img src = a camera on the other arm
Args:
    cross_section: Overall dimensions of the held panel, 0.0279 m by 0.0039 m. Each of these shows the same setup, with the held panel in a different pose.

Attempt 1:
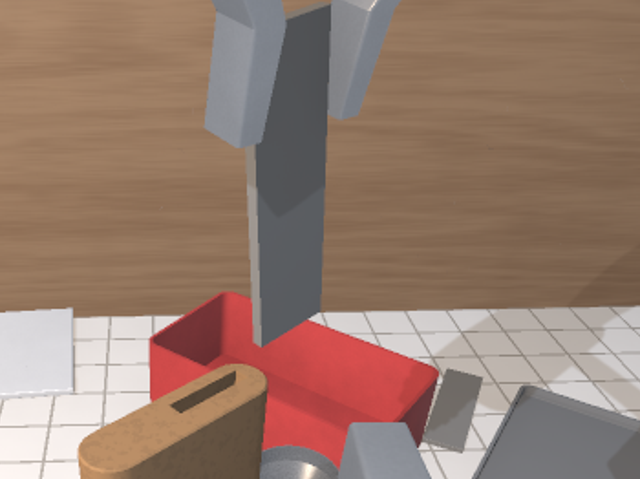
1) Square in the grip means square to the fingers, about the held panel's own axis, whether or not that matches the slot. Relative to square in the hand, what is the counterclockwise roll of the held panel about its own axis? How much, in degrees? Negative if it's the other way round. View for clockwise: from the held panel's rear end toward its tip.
-3
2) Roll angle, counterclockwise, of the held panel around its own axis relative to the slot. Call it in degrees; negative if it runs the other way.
-3
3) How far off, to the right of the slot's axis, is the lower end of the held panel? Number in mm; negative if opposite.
24.2
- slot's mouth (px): (209, 390)

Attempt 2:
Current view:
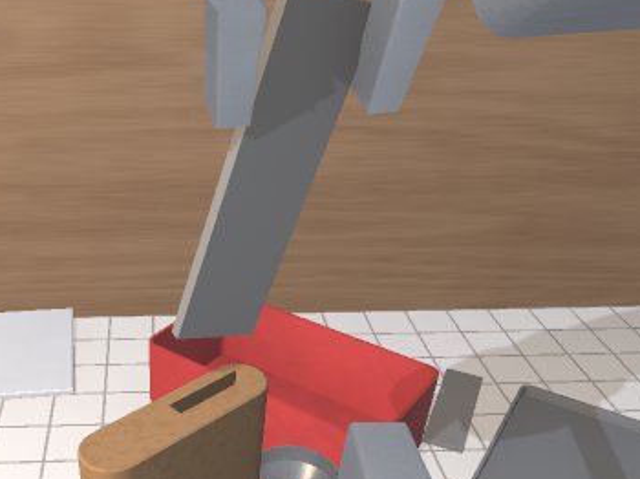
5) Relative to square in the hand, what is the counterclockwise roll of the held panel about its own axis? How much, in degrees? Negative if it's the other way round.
15
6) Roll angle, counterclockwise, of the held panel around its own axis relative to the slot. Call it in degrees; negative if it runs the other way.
-13
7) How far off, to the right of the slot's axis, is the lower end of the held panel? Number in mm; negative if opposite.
0.5
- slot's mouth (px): (209, 390)

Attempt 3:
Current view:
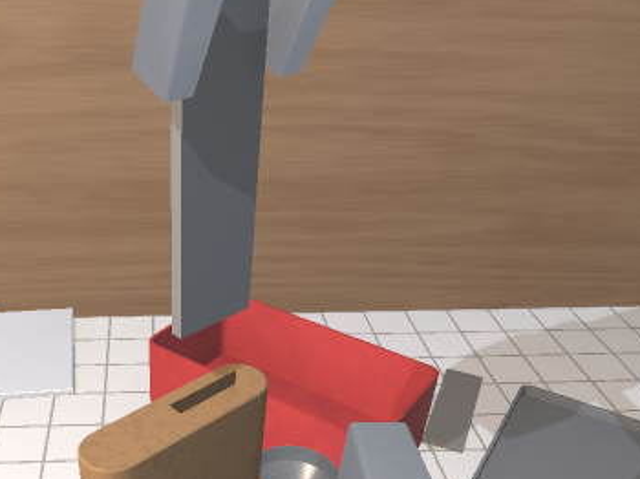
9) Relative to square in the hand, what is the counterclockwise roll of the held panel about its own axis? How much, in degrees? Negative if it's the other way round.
0
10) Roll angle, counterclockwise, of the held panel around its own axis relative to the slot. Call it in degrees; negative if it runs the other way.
0
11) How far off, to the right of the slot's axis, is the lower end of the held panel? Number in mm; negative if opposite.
0.0
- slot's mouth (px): (209, 390)

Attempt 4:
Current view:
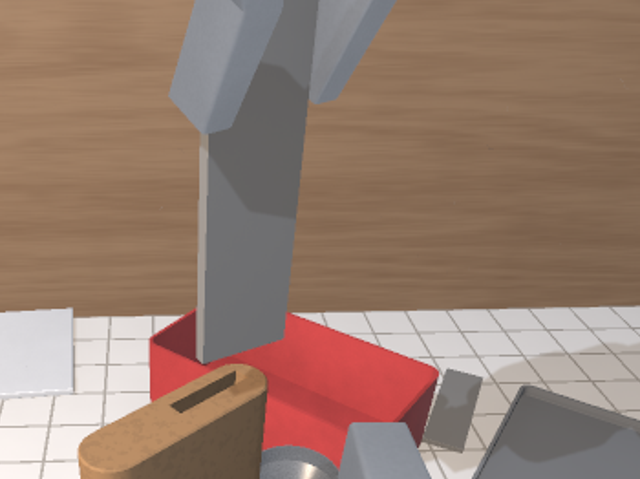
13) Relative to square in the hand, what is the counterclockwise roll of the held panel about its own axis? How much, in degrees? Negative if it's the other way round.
-12
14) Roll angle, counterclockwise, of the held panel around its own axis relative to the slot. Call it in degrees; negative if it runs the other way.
-12
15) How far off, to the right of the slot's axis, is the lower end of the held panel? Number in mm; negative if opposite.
9.0
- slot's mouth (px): (209, 390)

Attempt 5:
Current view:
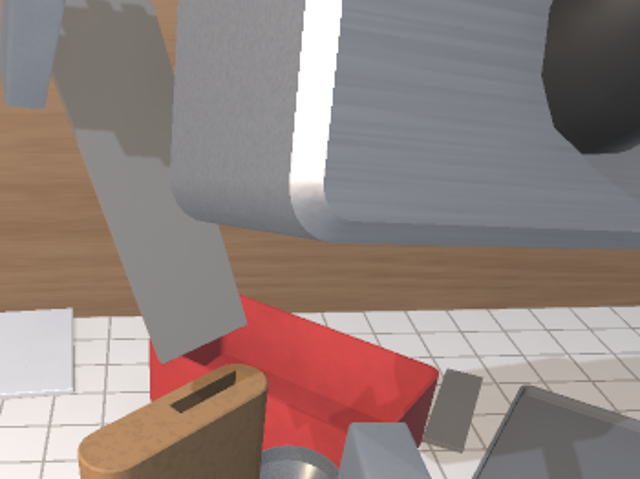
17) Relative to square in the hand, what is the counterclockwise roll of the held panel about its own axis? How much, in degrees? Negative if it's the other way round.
-1
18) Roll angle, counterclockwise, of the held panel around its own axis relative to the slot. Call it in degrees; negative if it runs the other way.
-19
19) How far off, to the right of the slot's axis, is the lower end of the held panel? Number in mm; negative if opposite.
-2.3
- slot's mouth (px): (209, 390)

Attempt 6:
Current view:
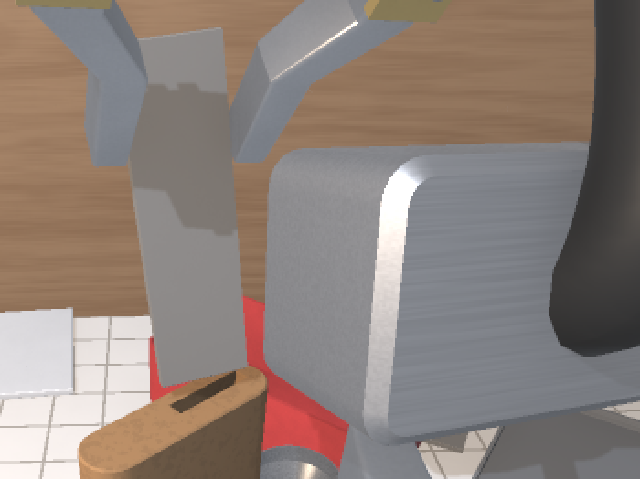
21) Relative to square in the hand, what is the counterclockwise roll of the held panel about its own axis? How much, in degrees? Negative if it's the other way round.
-2
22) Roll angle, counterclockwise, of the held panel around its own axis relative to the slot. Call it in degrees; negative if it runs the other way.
-24
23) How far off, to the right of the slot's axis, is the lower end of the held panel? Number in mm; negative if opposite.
-1.9
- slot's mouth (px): (209, 390)

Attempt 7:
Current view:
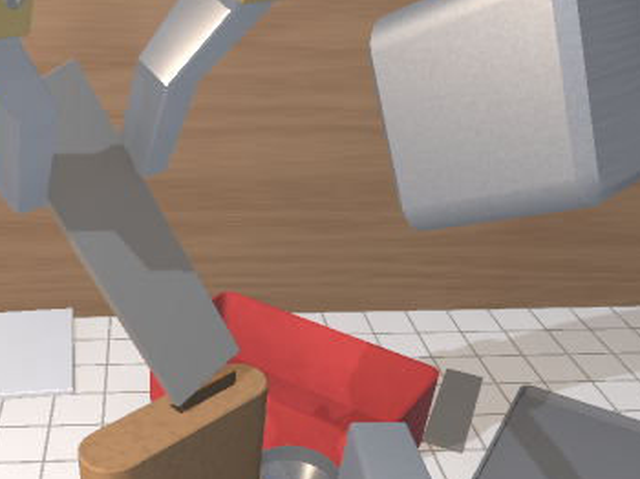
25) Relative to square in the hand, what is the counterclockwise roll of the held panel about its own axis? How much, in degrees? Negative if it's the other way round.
-4
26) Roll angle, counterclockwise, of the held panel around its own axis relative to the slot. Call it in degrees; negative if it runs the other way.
0
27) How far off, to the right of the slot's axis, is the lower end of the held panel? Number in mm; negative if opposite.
-0.9
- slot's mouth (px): (209, 390)

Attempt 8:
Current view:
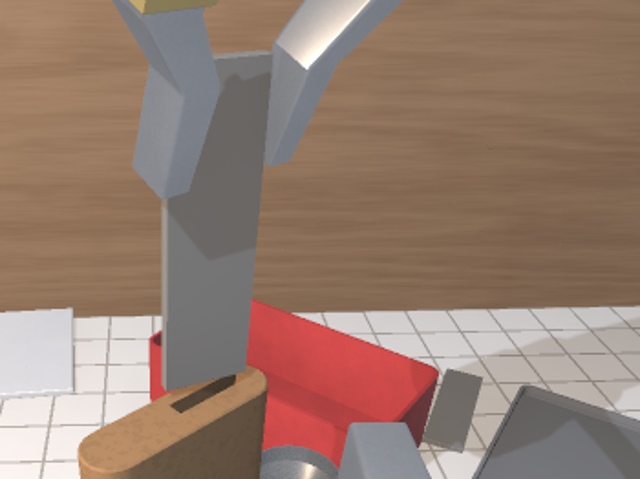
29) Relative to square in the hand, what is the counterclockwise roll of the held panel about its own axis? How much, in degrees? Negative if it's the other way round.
-16
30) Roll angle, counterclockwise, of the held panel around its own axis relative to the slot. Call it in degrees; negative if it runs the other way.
-17
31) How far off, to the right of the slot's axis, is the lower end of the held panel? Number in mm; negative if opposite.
-1.8
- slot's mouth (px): (209, 390)
